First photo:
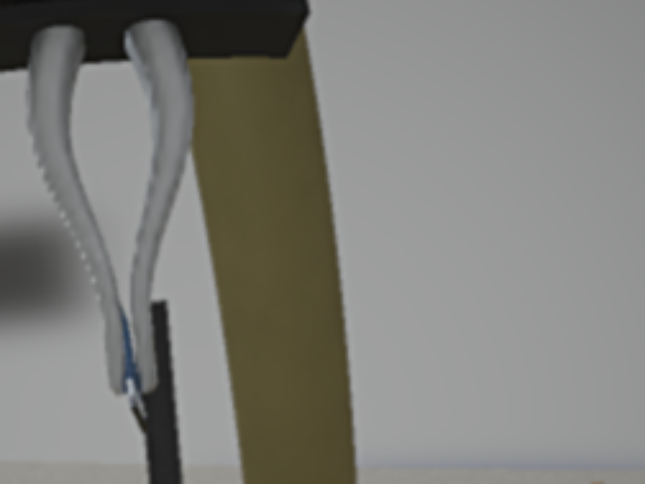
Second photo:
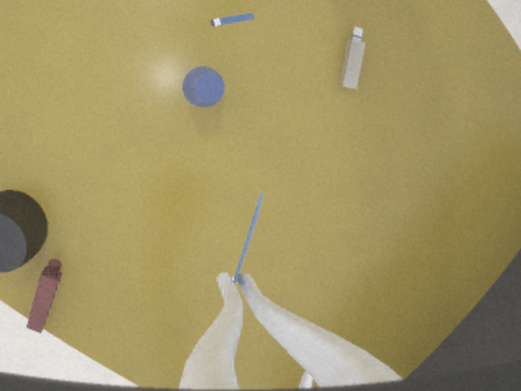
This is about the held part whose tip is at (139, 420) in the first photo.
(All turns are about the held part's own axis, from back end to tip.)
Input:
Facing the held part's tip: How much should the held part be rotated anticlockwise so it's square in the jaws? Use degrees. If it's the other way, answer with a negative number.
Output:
-17
